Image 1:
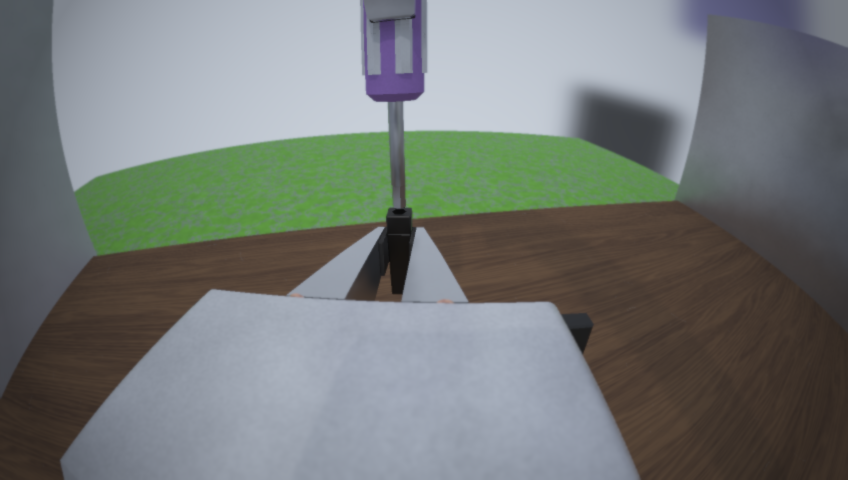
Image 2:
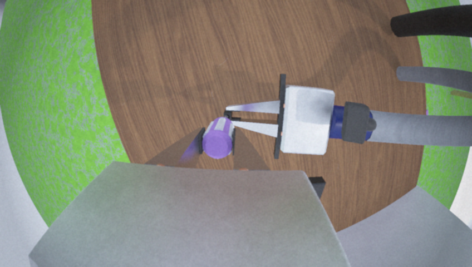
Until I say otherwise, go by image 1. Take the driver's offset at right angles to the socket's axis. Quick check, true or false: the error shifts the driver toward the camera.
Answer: False
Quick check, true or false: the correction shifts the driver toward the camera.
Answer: True
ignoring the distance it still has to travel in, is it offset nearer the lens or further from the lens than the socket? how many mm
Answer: further from the lens, 1.7 mm
